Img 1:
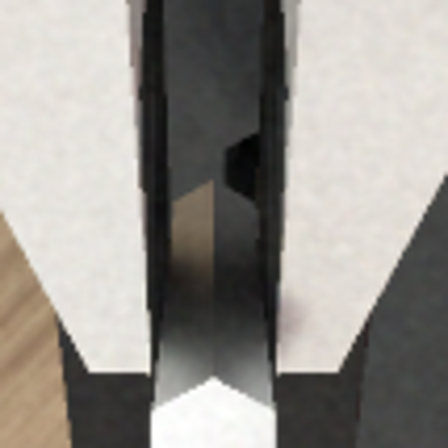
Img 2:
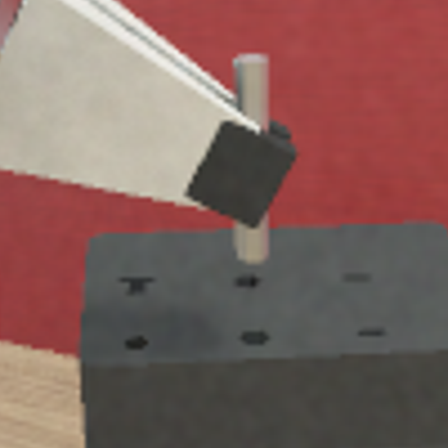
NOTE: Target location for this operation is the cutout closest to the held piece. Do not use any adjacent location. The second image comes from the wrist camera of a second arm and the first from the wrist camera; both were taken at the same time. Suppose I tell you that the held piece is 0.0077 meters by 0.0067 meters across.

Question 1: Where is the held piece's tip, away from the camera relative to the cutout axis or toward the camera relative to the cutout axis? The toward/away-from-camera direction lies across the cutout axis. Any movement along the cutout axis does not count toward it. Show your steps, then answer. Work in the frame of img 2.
Img 2: tip at (252, 256), cutout at (255, 337)
Img 1: tip at (213, 223), cutout at (256, 170)
Let g be the gap along the axis, d the offset away from img 2's camera, and s the offset to the right in img 2
s ≈ -0.4 mm
In img 2 it looks 19.1 mm out along the axis: 0.86 g + 0.51 d = 19.1
In img 1 it looks -2.2 mm across the axis (right is positive): 0.98 d + 0.21 s = -2.2
Solving: g = 23.5 mm, d = -2.2 mm
=> toward
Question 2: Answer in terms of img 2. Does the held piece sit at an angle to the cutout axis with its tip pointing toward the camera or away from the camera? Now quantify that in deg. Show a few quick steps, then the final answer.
If it were straight, the held piece would be seen about 62° from end-on
It's seen about 68° from end-on
Its tail end leans 68 - 62 = 6° away from the camera, so its tip points toward the camera
=> toward, 6°
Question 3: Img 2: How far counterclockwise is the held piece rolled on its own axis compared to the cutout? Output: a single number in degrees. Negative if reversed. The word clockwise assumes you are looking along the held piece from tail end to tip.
0
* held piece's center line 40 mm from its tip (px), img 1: (213, 396)
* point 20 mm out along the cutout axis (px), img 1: (241, 220)
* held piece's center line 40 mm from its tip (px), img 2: (251, 89)
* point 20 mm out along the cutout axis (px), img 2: (254, 265)
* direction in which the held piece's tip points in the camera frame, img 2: [-0.01, 0.93, 0.36]
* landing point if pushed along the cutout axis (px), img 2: (253, 342)
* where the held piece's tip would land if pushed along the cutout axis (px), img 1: (235, 164)
